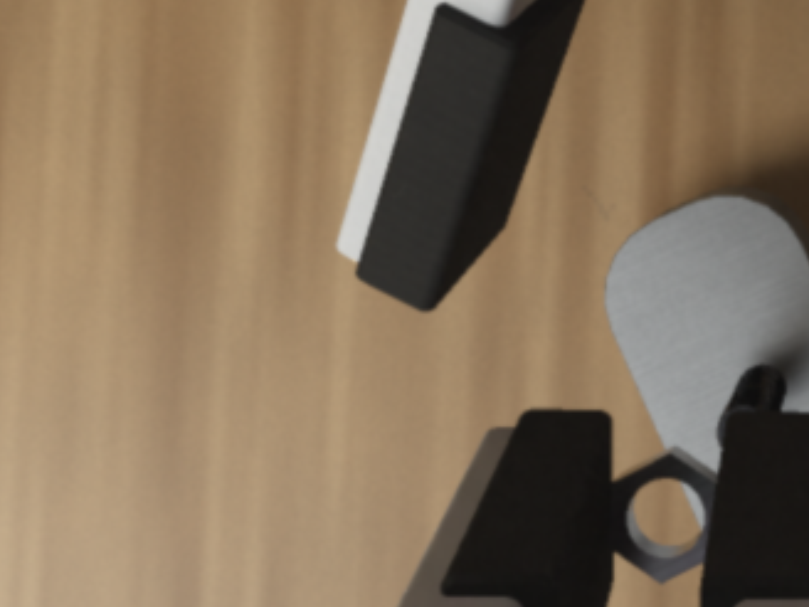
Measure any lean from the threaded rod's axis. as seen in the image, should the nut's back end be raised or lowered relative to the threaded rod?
it should be lowered.
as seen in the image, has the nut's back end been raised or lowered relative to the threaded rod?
it's been raised.
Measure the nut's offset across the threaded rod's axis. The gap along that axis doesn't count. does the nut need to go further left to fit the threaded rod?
no
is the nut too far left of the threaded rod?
yes
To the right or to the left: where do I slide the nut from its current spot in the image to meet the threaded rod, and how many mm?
To the right, 4 mm
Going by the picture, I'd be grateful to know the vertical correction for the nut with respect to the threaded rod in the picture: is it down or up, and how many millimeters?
Up, 1 mm
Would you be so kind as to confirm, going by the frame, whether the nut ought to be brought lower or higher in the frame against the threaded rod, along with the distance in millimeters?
Higher, 1 mm
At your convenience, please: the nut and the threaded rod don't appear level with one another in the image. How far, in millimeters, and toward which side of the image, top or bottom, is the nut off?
Toward the bottom, 1 mm
